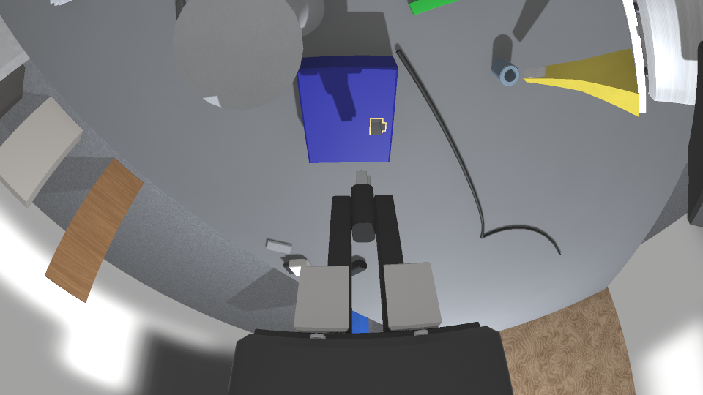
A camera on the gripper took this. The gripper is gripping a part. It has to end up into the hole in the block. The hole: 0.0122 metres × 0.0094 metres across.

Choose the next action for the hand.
Tilt the part's tail end 5° away from the camera, pivoting on its leading end. Move the part 12 mm right and 21 mm towards the camera. Then guide it straight in.
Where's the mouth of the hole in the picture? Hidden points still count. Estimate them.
(376, 126)
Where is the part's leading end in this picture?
(361, 178)
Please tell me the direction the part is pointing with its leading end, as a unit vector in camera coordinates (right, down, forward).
[0.00, -0.68, 0.74]
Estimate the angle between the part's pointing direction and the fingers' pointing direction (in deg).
0°
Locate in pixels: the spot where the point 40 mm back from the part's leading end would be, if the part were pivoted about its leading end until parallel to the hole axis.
(362, 231)
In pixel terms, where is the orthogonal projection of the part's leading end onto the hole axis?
(379, 150)
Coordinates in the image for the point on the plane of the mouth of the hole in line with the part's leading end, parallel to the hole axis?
(360, 153)
